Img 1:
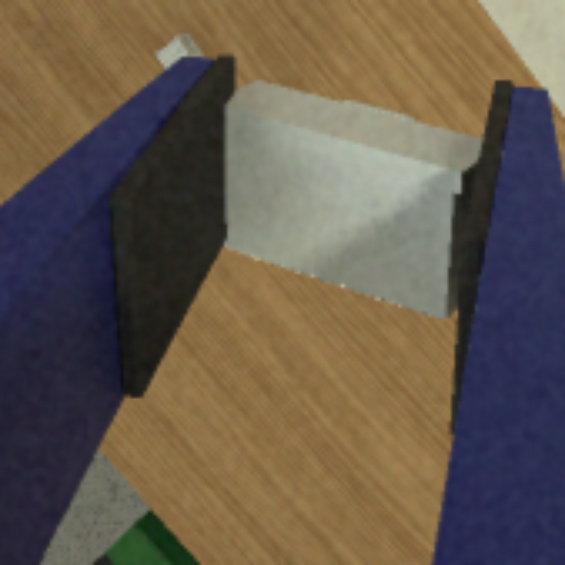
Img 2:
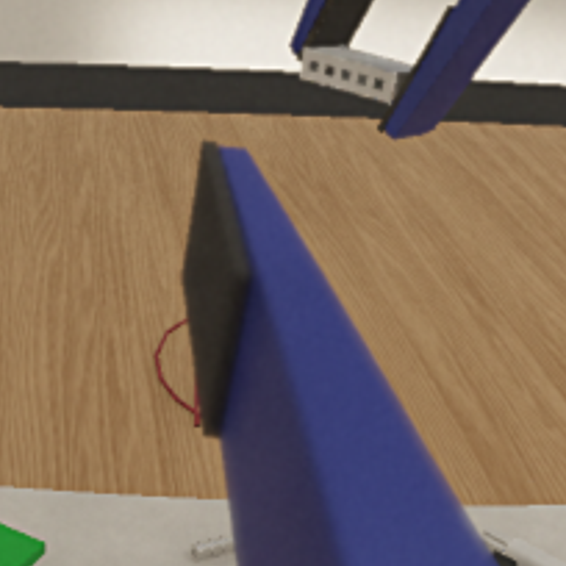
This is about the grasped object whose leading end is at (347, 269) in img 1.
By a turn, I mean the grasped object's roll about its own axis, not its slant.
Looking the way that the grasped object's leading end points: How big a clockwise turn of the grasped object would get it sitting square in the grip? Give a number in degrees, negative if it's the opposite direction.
-23
